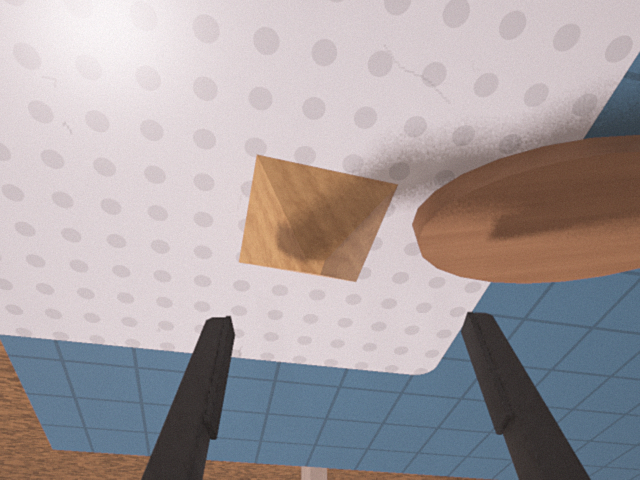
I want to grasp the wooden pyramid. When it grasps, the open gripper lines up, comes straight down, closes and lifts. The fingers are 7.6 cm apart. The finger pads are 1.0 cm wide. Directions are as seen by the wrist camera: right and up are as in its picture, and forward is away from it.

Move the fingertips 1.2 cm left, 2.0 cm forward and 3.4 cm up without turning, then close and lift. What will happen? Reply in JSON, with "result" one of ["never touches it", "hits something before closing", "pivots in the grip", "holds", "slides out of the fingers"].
{"result": "slides out of the fingers"}
